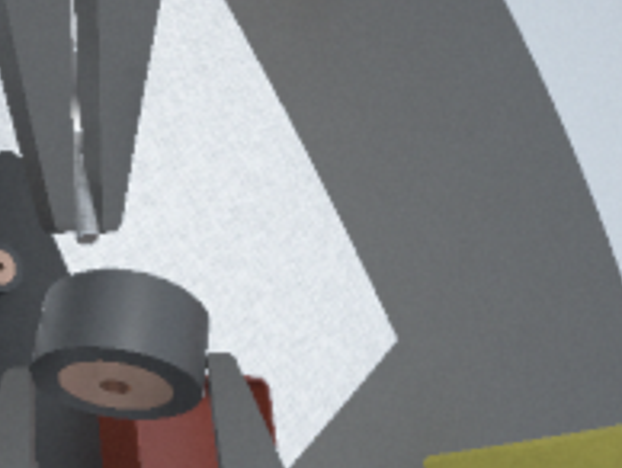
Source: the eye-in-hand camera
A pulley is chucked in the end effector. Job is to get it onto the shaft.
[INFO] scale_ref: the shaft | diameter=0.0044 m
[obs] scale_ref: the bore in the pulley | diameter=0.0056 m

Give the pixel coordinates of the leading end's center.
(127, 311)
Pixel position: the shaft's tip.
(88, 239)
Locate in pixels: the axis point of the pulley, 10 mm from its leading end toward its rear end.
(119, 362)
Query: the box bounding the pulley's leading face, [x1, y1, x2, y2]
[45, 265, 209, 349]
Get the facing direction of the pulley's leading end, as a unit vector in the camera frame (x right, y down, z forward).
[0.09, -0.89, 0.46]
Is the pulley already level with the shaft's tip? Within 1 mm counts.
No
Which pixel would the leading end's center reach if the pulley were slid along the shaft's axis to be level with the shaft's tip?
(112, 249)
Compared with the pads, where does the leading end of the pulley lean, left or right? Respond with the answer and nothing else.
Right
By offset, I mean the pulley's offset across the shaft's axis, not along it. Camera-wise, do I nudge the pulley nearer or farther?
nearer
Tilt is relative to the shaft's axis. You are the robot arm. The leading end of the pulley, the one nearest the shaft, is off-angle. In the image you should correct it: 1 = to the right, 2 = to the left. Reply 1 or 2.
2
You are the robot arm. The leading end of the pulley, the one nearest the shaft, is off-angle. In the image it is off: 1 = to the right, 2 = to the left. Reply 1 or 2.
1
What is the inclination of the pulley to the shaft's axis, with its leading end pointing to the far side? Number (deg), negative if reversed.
-3
